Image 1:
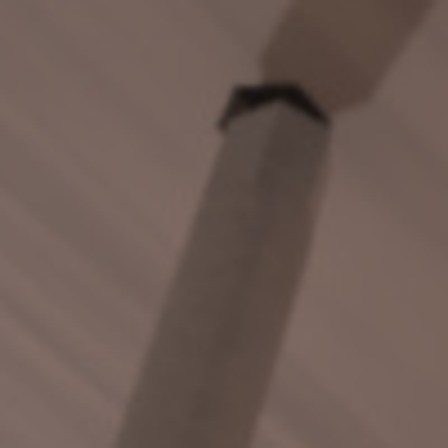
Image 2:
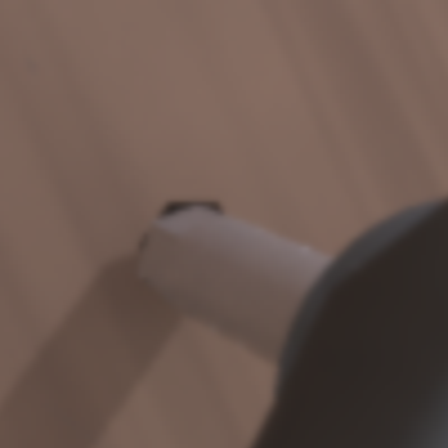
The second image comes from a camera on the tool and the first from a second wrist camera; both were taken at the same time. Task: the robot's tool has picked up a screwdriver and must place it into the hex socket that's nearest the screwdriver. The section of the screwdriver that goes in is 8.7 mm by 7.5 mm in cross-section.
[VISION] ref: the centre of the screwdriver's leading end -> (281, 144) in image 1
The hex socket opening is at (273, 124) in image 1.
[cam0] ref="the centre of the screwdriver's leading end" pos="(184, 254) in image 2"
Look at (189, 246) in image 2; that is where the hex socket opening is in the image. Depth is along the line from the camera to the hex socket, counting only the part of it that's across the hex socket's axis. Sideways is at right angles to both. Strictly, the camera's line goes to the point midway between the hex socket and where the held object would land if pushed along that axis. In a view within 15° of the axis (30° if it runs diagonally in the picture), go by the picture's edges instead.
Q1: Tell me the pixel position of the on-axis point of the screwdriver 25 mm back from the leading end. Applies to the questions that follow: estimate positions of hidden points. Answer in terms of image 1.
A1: (203, 380)
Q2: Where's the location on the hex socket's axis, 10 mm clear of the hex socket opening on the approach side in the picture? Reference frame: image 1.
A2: (249, 217)
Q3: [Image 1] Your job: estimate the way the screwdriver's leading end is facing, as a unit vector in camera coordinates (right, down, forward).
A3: [0.32, -0.76, 0.57]
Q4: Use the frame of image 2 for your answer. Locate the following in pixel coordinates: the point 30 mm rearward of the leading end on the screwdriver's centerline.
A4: (296, 308)
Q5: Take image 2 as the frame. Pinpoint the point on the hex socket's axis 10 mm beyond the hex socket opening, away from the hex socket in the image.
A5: (220, 254)
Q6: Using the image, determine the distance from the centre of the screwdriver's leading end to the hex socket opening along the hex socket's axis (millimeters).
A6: 3 mm
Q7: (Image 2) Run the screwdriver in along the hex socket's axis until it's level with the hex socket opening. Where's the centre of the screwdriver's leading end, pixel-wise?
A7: (175, 251)
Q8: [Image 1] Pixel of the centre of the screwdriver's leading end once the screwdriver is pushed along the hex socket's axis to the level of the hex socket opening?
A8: (288, 118)
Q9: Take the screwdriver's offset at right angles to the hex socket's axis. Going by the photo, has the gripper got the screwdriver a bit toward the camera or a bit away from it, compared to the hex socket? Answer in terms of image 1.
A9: A bit toward the camera, 1 mm.
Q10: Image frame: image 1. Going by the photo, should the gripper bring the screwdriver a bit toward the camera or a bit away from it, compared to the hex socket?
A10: A bit away from the camera, 1 mm.
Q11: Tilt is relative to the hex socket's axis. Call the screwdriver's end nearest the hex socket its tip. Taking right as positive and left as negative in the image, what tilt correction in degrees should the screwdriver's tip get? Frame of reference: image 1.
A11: -2°
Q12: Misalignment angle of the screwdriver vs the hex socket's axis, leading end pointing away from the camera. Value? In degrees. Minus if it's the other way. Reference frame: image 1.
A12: 3
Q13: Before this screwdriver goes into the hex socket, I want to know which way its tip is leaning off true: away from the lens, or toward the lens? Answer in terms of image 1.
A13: Away from the lens
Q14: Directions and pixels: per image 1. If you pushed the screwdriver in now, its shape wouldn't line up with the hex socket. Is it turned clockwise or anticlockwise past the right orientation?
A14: It's turned anticlockwise past it.
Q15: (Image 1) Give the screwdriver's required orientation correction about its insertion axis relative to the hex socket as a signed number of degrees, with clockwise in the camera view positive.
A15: 21°
